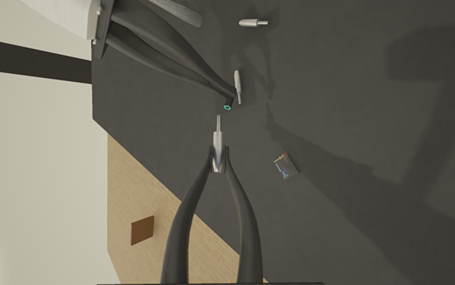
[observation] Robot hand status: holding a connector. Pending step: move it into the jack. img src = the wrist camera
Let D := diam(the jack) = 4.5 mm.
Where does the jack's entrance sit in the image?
[227, 107]
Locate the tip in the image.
[219, 115]
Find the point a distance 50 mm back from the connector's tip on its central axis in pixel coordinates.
[218, 167]
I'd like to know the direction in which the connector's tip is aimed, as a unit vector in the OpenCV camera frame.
[0.00, -0.95, 0.31]
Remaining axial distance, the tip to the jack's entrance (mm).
10 mm
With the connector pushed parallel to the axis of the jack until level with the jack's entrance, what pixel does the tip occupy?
[222, 106]
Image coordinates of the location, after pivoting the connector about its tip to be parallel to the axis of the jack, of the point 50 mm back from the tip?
[202, 165]
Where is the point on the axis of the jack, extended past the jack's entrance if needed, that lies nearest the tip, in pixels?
[224, 116]
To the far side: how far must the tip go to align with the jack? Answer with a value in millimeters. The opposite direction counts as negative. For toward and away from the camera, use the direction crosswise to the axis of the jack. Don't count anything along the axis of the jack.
-1
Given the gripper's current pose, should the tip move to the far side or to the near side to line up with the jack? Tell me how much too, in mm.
Near side, 1 mm
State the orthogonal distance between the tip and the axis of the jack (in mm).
5 mm
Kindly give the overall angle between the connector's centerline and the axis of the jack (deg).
16.2 degrees
